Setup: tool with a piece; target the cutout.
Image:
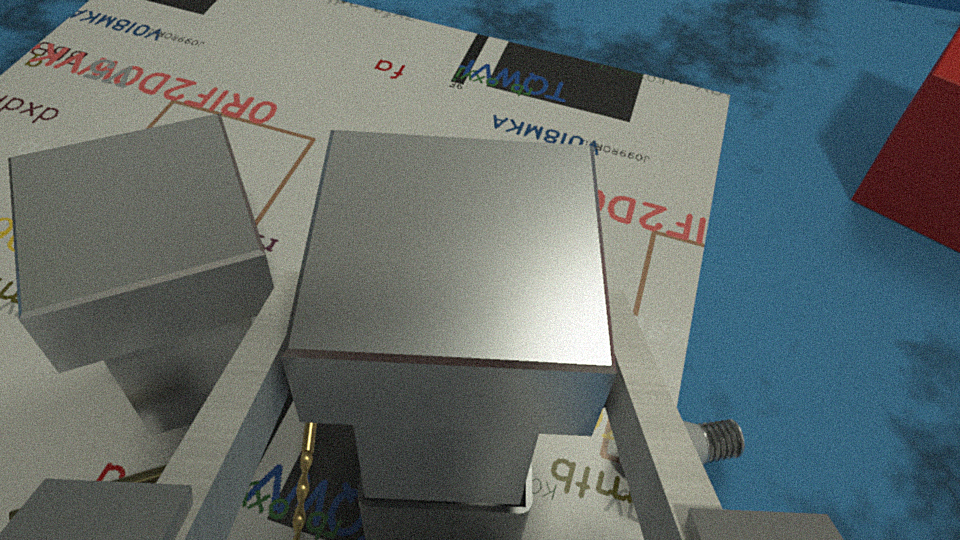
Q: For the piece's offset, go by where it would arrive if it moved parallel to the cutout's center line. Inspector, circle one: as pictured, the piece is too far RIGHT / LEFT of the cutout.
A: Left
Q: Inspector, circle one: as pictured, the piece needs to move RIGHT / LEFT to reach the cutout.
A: Right
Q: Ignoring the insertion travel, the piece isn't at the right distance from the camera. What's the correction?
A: Move it farther from the camera.
